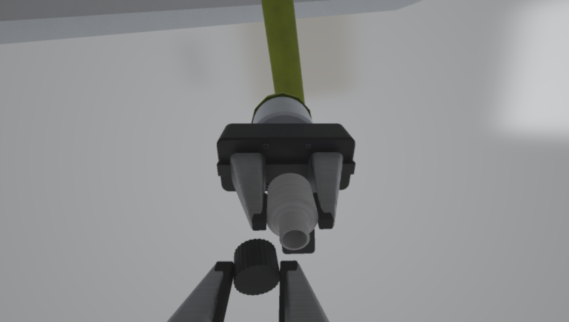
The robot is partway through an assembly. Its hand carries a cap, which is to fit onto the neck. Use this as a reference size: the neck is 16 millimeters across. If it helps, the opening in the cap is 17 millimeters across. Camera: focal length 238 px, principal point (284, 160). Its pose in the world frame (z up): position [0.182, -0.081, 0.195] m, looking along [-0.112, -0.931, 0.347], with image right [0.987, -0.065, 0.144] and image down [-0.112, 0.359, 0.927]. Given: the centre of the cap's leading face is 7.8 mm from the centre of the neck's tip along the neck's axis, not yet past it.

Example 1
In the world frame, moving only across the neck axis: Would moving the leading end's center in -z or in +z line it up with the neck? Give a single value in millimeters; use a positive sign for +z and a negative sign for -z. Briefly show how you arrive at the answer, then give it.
Move right ≈ 20.2 mm, along [0.98, -0.11, 0.15]
Move away from the camera ≈ -1.0 mm, along [-0.16, -0.09, 0.98]
z: 20.2 × 0.15 + -1.0 × 0.98 = 2.0 mm
Answer: 2.0
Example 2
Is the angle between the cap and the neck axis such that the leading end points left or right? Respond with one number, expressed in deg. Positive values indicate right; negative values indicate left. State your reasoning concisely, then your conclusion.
Leading end at (255, 253)
10 mm back along its center line: (256, 271)
If it were straight, that would be at (253, 271)
The difference has a component of 2.9 px right
At about 2.2 px/mm, that's 2.9 / 2.2 = 1.3 mm
Its tail end leans asin(1.3 / 10) = 7° that way, so its leading end points left
Answer: -7
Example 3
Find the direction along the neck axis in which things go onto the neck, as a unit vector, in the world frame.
[-0.09, -0.99, -0.11]
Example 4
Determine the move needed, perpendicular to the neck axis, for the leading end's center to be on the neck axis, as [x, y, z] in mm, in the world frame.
[20.0, -2.1, 2.0]
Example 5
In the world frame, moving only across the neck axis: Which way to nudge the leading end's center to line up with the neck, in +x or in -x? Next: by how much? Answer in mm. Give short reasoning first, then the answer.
Move right ≈ 20.2 mm, along [0.98, -0.11, 0.15]
Move away from the camera ≈ -1.0 mm, along [-0.16, -0.09, 0.98]
x: 20.2 × 0.98 + -1.0 × -0.16 = 20.0 mm
Answer: 20.0 mm +x
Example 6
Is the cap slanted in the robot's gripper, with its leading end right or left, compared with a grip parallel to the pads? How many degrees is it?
10° left
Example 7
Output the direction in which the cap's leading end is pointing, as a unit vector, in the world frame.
[-0.22, -0.96, -0.16]
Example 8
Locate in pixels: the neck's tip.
(294, 239)
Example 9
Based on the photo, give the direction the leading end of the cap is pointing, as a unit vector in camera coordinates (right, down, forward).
[-0.18, -0.47, 0.86]
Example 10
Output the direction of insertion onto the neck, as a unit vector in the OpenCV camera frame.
[-0.04, -0.45, 0.89]
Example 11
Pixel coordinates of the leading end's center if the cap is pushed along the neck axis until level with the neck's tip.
(256, 242)
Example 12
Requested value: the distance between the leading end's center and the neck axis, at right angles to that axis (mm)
20.2
